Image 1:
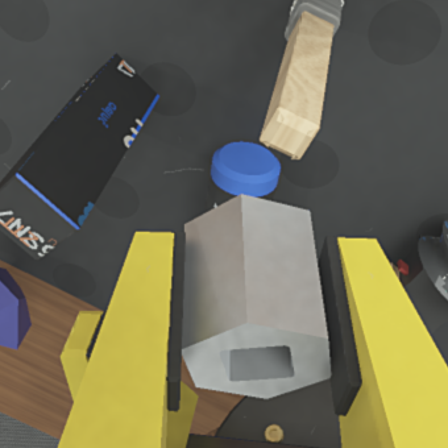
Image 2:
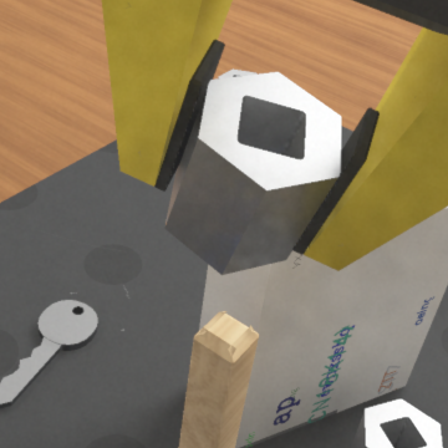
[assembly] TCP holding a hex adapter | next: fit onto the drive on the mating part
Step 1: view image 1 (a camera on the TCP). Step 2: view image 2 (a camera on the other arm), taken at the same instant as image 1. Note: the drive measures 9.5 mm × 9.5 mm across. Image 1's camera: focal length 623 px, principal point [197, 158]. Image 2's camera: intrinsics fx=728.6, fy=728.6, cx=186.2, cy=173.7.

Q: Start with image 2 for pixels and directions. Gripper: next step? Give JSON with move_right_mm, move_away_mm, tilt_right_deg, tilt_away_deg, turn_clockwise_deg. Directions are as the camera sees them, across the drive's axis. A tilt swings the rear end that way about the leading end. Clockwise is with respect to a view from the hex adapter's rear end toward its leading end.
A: {"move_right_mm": 3.0, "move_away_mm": 2.1, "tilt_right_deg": -11, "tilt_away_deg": 13, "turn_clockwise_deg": 31}
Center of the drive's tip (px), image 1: [287, 138]
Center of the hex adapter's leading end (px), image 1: [250, 238]
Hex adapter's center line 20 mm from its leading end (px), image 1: [257, 347]
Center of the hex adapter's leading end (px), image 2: [229, 216]
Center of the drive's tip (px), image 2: [227, 329]
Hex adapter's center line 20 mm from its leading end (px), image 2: [267, 138]
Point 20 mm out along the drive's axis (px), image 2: [241, 252]
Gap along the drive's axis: 29.2 mm
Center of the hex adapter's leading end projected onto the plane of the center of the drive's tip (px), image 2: [210, 334]
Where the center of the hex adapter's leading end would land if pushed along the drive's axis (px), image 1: [273, 147]
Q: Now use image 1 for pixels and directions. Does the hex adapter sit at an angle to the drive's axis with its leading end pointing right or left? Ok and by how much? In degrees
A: Left, 13.5°
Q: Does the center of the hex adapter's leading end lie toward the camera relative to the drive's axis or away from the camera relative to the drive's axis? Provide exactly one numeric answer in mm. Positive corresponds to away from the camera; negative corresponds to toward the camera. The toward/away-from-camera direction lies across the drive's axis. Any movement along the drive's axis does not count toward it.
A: 2.7
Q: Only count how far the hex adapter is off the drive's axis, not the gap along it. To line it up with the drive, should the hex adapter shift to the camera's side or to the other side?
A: the camera's side
